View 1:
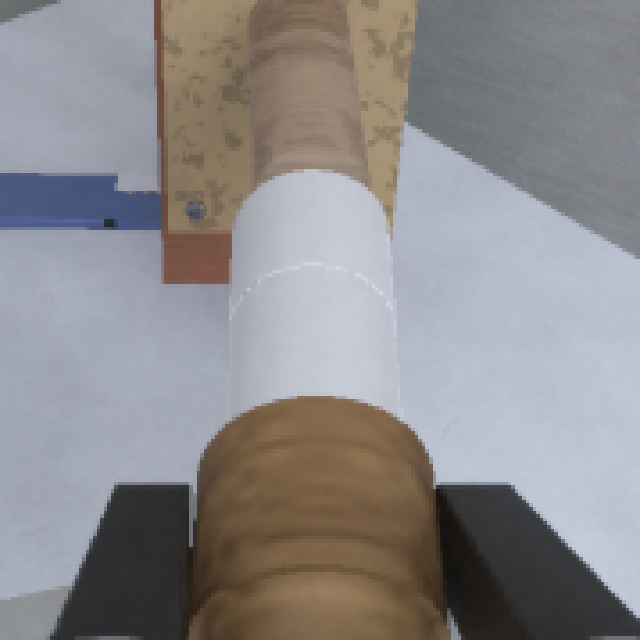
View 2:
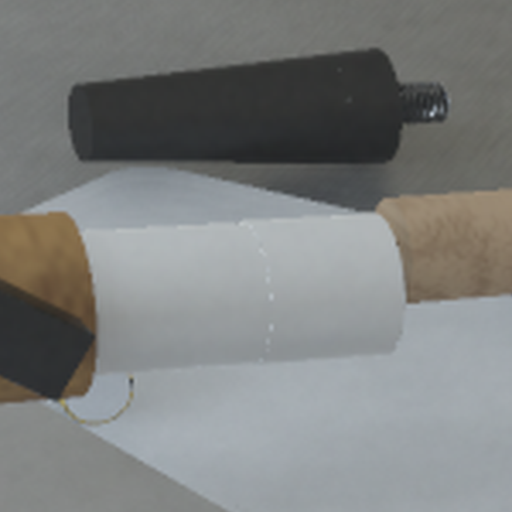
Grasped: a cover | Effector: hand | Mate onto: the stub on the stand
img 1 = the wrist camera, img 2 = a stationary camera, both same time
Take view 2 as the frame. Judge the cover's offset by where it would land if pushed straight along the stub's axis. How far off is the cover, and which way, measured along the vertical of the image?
5.3 mm toward the bottom
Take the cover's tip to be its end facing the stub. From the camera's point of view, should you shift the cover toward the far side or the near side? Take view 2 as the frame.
The near side
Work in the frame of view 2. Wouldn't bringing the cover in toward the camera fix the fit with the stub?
Yes
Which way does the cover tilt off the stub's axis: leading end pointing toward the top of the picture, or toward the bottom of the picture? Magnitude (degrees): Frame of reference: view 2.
Down, 0.9°
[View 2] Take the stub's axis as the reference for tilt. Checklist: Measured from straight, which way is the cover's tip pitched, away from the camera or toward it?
The tip is pitched 1.9° toward the camera.
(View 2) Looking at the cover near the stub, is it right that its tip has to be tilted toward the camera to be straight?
No
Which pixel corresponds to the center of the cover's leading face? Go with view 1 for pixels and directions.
(310, 235)
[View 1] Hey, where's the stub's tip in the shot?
(312, 197)
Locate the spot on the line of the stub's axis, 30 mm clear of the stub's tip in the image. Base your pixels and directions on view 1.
(323, 327)
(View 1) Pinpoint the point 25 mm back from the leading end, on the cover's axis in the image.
(312, 343)
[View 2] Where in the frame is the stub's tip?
(391, 251)
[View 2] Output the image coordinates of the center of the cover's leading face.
(381, 284)
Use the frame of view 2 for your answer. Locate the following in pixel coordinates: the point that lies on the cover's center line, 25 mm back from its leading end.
(235, 294)
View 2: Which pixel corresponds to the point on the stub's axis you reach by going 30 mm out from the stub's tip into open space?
(218, 265)
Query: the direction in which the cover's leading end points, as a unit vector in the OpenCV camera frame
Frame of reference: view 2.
[0.88, -0.13, 0.46]
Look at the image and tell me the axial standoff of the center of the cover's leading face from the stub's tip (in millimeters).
1.6 mm
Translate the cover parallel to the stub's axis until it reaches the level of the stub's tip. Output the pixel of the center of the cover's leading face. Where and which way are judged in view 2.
(390, 283)
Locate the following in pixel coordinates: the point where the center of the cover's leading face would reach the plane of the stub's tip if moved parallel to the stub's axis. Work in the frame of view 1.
(309, 229)
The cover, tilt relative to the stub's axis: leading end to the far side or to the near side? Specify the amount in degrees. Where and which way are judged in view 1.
Far side, 0.4°
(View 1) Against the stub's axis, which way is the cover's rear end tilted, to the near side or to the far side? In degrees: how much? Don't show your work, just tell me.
Near side, 0.4°
